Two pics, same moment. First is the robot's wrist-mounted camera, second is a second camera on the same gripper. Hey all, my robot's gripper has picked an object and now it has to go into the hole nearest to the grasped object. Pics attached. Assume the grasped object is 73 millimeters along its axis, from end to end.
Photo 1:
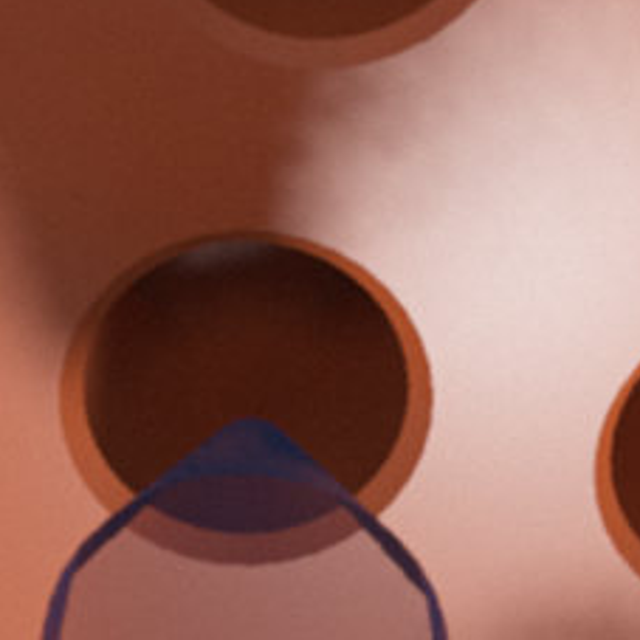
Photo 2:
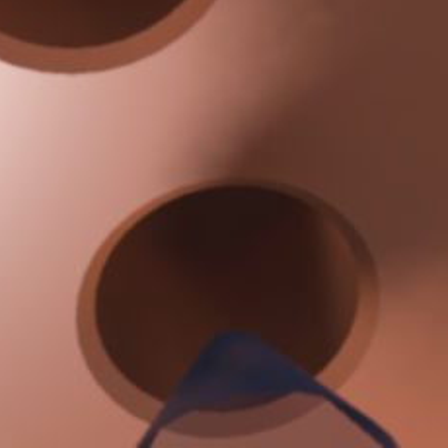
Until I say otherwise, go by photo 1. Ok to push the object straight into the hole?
No. Swing the object's back end 2 degrees to the right, pivoting on its leading end. Shift the object 1 mm toward the viewer. Then guide it straight in.
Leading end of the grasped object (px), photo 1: (251, 455)
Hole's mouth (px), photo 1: (246, 403)
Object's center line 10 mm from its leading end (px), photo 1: (248, 539)
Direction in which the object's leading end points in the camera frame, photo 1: [0.04, -0.23, 0.97]
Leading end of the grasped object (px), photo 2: (233, 359)
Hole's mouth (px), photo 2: (230, 313)
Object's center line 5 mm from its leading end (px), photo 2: (238, 393)
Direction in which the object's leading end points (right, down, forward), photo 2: [-0.14, -0.29, 0.95]
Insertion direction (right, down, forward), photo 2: [-0.14, -0.33, 0.93]
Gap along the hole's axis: 6 mm
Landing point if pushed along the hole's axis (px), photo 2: (226, 317)
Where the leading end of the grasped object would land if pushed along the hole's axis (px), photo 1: (249, 409)
